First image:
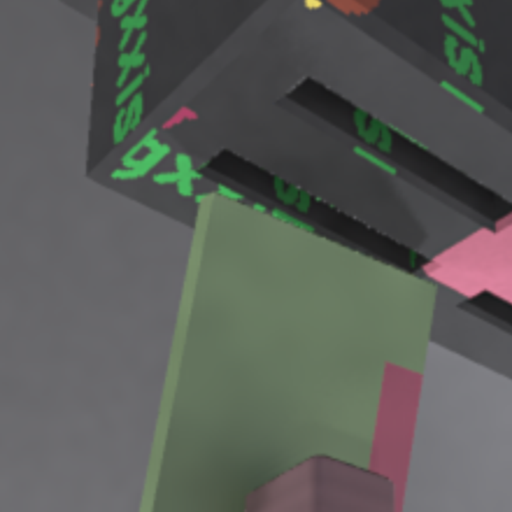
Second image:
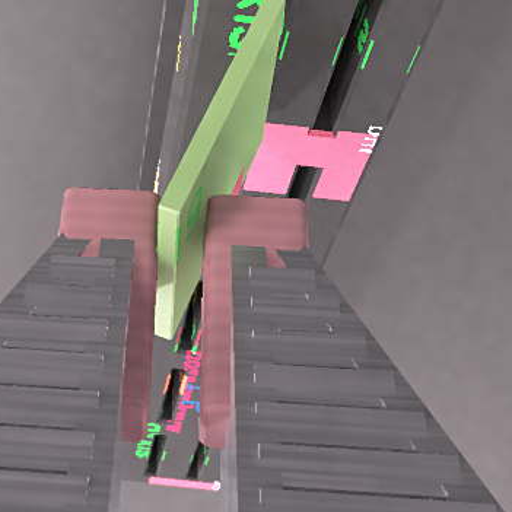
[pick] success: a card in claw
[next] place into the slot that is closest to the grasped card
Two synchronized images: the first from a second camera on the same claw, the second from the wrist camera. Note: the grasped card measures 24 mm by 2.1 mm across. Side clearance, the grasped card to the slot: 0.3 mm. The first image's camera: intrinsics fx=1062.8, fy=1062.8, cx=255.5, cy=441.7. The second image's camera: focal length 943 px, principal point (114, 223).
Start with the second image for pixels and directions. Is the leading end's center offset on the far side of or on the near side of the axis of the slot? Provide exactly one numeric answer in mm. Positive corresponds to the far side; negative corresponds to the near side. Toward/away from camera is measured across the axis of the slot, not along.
-0.2

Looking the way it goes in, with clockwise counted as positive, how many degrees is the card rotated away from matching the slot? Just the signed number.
-5

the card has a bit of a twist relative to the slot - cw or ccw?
ccw

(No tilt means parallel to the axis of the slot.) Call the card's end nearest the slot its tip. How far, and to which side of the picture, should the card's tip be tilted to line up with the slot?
19° to the left

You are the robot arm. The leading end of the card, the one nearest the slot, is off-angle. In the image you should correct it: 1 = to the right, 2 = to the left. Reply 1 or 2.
2

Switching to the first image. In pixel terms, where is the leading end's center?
(326, 242)

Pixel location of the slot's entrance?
(326, 221)

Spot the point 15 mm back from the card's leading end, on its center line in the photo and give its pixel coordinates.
(296, 411)

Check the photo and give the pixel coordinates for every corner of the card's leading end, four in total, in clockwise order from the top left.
(201, 196), (214, 189), (437, 284), (421, 288)

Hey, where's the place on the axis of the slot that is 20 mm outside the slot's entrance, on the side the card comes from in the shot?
(336, 428)

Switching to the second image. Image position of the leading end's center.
(265, 71)

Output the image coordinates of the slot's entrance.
(265, 58)

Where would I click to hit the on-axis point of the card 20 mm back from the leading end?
(206, 193)

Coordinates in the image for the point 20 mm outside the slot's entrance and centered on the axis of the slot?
(267, 189)

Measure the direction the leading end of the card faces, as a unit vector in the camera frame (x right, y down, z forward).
[0.40, -0.75, 0.53]

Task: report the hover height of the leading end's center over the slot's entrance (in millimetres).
2.3

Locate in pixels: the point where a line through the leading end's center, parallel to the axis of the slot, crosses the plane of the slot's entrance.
(265, 57)

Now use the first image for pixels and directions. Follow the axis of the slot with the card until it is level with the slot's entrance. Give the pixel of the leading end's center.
(325, 221)

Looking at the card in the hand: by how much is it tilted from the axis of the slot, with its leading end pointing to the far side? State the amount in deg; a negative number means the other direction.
-15
